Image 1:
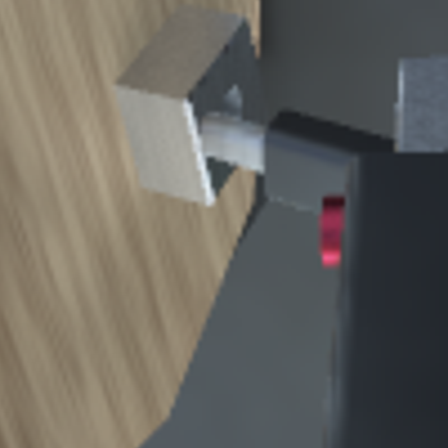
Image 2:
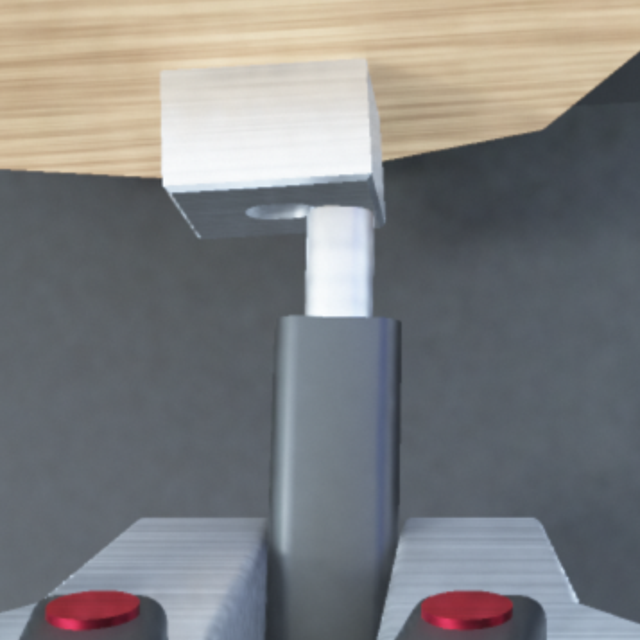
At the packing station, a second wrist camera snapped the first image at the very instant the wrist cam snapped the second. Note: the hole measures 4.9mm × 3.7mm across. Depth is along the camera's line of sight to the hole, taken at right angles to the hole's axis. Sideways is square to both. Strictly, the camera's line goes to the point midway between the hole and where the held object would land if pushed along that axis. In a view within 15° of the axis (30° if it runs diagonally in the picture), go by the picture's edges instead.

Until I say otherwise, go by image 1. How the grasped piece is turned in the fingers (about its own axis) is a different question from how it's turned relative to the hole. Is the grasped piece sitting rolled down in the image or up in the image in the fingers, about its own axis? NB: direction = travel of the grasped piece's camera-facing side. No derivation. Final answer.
Up
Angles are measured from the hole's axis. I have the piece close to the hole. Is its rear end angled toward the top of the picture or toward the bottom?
Bottom
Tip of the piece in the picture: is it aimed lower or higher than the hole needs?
higher
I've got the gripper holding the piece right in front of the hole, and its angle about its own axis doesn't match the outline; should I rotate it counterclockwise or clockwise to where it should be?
Rotate it 5° counterclockwise.
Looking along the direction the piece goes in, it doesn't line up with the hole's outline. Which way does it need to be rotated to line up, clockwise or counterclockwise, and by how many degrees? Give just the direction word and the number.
counterclockwise 5
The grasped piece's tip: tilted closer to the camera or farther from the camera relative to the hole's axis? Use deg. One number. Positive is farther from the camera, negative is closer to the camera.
-3
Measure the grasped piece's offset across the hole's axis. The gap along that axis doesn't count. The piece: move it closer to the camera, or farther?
Farther
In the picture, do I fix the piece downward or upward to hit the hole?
Fix it upward in the picture.
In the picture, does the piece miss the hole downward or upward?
It misses downward in the picture.
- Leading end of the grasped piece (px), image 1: (207, 132)
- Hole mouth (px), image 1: (231, 110)
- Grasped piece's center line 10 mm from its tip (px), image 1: (298, 159)
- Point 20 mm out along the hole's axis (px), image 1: (407, 150)
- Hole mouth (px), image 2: (280, 211)
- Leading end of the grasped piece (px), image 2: (341, 212)
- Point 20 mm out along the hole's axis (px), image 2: (291, 490)
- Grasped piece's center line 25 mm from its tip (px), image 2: (332, 591)
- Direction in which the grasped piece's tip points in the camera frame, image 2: [0.00, -0.98, 0.21]
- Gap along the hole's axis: 2.7 mm
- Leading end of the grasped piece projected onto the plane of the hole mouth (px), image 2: (339, 174)
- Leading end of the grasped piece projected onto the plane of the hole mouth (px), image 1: (183, 126)
